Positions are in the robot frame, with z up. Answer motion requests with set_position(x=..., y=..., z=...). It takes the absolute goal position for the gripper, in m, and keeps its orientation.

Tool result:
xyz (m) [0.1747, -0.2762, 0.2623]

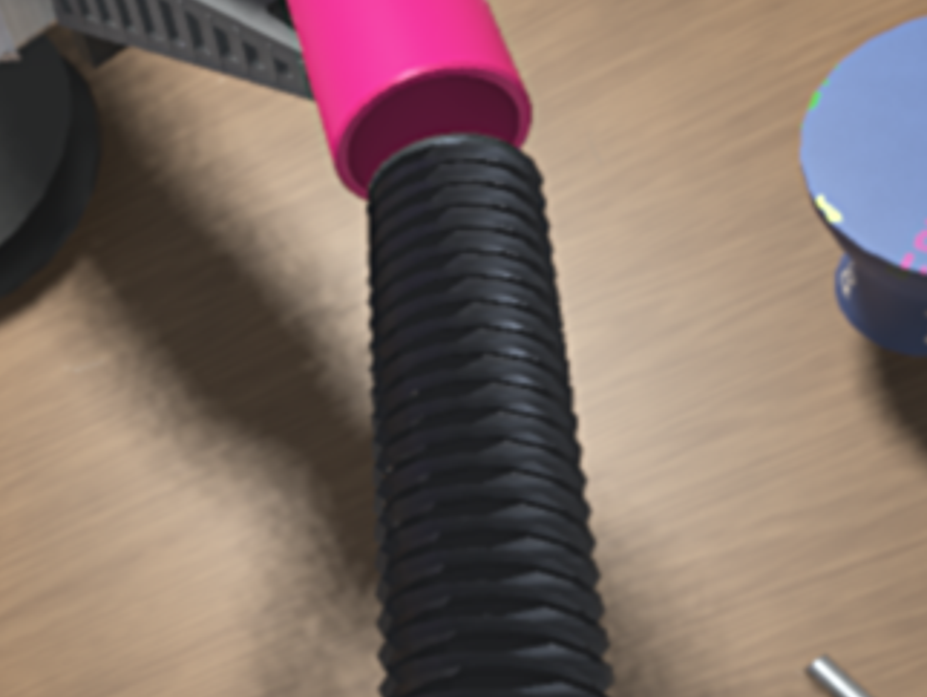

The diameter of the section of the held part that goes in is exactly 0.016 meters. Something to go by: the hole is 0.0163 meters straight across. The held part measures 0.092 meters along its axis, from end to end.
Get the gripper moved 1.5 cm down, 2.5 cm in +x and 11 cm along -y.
set_position(x=0.1997, y=-0.3862, z=0.2473)
